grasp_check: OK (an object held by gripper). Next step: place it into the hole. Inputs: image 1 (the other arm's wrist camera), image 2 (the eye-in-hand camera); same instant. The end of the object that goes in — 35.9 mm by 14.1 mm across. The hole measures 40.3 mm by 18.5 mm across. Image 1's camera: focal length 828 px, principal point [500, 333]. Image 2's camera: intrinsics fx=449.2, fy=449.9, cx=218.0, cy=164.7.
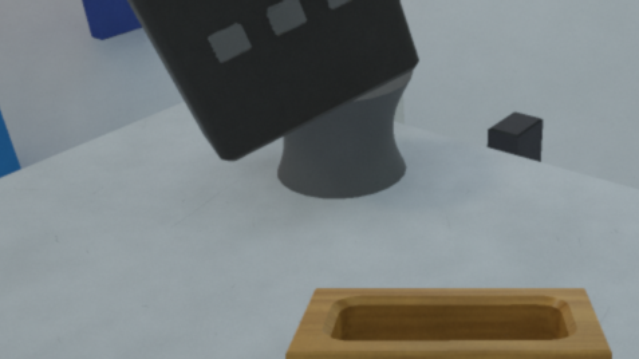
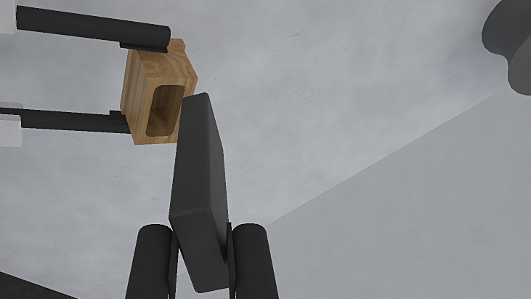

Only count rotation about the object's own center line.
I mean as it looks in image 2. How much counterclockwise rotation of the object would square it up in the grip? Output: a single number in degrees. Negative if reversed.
-14.2

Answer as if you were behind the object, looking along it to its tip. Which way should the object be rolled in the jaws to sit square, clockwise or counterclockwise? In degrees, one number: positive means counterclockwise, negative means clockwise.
-14.2

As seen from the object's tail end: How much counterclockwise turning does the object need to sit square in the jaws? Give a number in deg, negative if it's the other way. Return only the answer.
-14.2

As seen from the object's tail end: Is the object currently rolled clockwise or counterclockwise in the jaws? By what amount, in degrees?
14.2 deg counterclockwise

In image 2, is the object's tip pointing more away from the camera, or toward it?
Away
